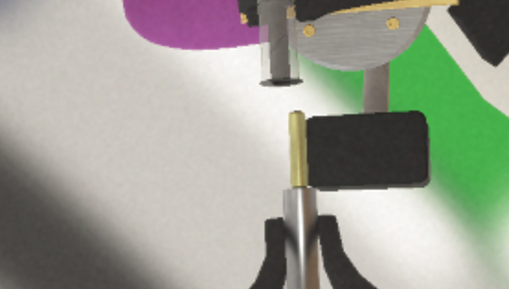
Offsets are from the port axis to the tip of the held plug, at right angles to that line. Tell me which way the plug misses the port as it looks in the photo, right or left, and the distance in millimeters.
Right, 3 millimeters
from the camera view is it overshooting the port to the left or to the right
to the right
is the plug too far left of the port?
no
